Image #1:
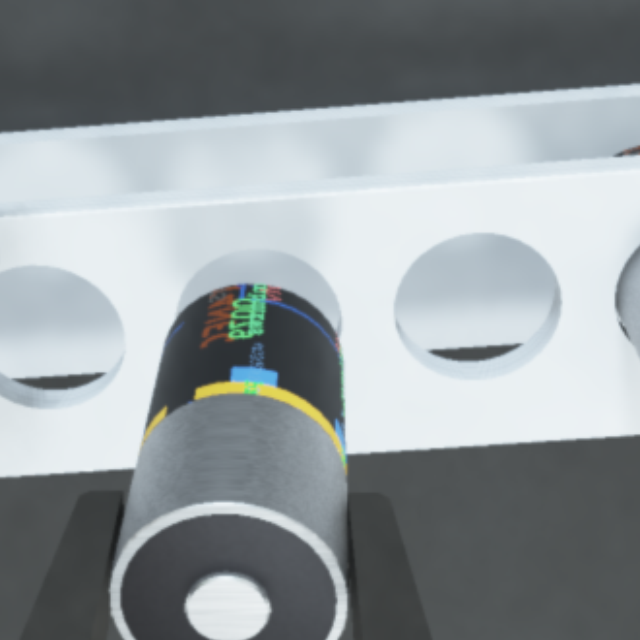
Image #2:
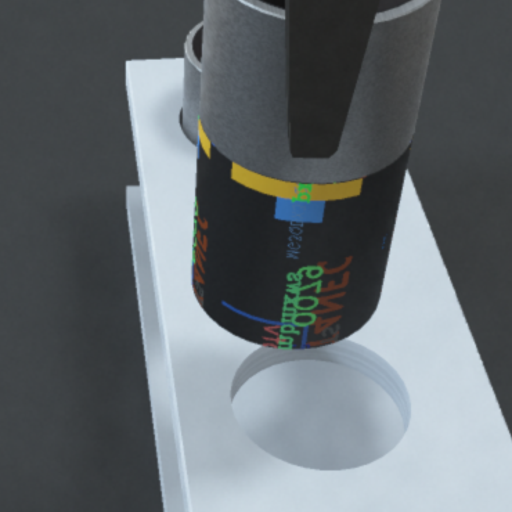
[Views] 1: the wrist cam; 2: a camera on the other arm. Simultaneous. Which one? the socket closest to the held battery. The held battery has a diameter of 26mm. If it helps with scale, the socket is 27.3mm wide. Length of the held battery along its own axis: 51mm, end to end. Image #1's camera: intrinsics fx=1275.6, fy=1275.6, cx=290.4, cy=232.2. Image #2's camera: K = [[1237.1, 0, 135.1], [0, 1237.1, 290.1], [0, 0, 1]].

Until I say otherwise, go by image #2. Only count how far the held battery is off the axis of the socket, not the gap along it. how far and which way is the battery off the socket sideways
7 mm left
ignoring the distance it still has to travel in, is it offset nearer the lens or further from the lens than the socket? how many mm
nearer the lens, 2 mm
